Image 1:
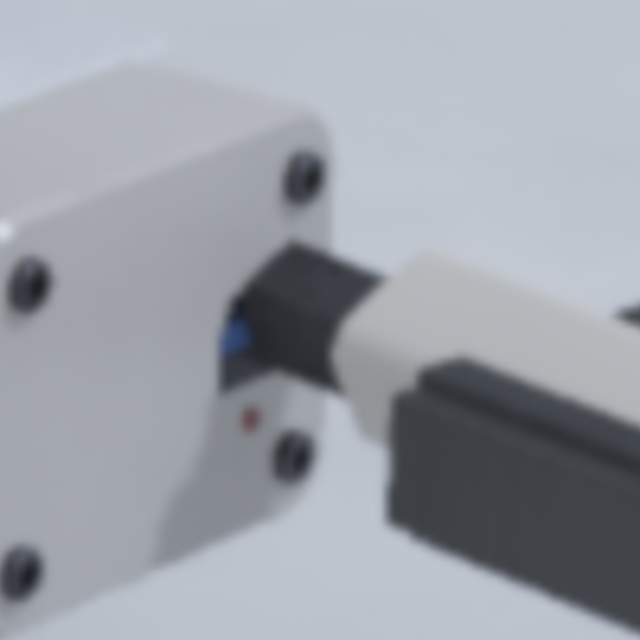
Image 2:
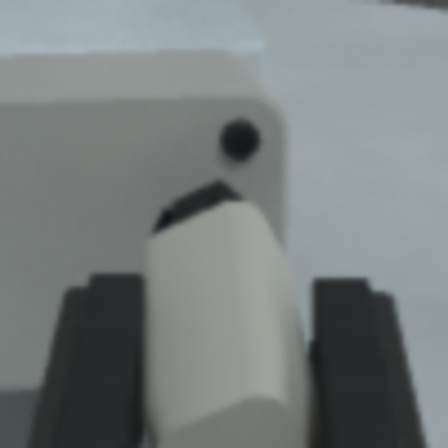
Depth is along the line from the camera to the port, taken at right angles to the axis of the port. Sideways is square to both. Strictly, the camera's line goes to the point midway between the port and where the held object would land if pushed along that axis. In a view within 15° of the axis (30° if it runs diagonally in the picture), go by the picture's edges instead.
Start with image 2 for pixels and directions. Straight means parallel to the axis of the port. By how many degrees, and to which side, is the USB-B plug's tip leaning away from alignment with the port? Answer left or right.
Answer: 7 degrees, right
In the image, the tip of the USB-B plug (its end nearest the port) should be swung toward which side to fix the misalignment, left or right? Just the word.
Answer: left
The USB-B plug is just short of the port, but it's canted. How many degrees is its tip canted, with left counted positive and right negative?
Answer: -7°
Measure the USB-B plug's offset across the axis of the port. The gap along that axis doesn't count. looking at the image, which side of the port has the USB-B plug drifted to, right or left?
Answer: right
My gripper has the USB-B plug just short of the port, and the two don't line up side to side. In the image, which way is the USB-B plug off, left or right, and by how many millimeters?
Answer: Right, 3.0 mm
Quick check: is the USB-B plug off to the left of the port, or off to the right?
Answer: It's off to the right.
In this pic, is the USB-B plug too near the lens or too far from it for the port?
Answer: Too near
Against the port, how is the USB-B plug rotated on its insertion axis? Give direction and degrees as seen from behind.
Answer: Anticlockwise 26°
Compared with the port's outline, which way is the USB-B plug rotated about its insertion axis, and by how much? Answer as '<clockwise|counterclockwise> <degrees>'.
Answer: counterclockwise 26
